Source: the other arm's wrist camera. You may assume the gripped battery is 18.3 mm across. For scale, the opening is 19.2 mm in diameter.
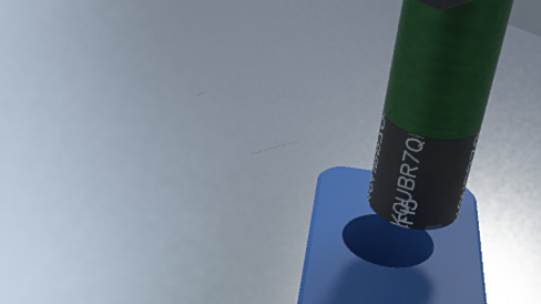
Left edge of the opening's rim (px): [342, 230]
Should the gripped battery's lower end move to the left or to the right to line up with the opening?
Left
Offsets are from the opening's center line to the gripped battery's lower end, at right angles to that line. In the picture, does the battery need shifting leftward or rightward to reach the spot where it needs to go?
It needs shifting leftward.
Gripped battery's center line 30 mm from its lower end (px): [444, 62]
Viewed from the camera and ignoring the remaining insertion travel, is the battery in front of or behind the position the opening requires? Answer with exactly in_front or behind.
in_front
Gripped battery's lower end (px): [412, 205]
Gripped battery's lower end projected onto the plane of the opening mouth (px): [403, 247]
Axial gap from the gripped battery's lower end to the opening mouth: 10.3 mm
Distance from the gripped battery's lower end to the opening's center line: 3.8 mm
